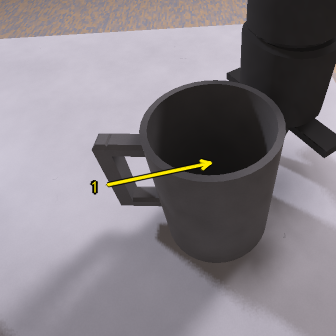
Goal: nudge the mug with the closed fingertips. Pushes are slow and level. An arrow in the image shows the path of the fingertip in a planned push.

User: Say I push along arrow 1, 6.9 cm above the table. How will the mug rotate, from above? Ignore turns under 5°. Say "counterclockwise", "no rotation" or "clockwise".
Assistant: counterclockwise
